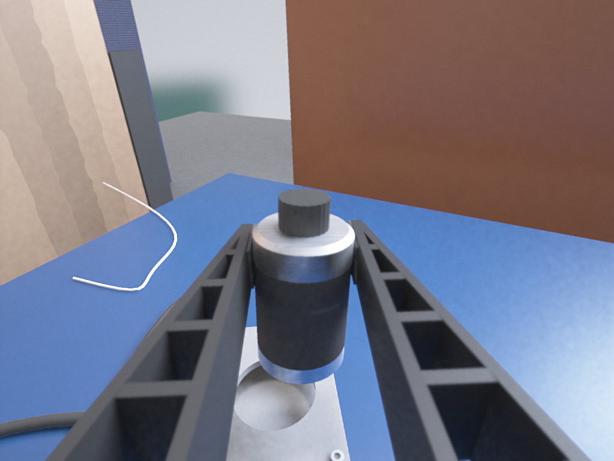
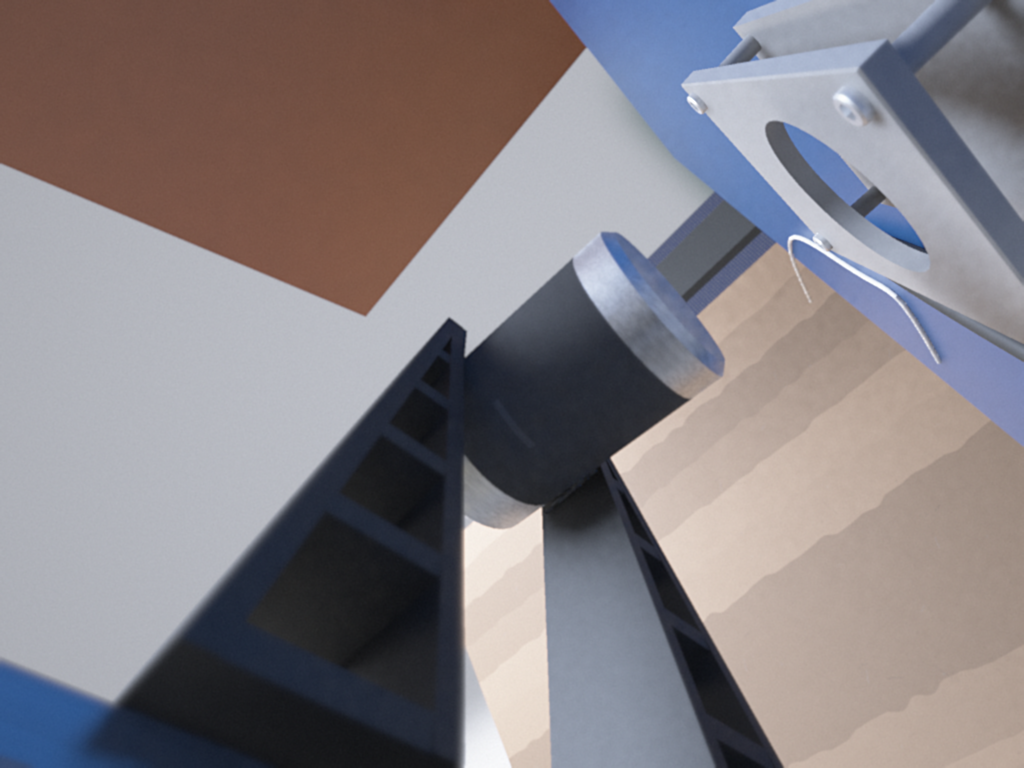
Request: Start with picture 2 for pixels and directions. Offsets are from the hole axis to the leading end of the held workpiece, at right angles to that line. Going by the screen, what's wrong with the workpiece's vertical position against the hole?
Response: It's high
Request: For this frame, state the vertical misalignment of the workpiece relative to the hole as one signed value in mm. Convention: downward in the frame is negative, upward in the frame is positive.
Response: +9 mm
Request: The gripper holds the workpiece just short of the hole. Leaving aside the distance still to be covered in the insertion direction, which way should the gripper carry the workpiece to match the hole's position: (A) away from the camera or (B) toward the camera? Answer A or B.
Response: A
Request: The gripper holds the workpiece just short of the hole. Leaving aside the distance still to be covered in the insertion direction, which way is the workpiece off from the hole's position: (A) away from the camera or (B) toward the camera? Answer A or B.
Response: B
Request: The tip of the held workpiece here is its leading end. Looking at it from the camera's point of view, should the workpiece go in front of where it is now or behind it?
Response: behind
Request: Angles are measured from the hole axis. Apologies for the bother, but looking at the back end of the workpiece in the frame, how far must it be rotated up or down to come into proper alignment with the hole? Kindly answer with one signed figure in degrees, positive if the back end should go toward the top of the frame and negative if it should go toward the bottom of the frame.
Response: -5°
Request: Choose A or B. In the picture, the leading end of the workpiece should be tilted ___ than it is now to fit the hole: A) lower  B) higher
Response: B
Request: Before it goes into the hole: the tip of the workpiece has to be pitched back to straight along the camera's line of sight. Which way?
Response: Away from the lens
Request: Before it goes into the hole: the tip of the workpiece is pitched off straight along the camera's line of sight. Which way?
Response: Toward the lens
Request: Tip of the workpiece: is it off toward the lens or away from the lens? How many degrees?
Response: Toward the lens, 3°
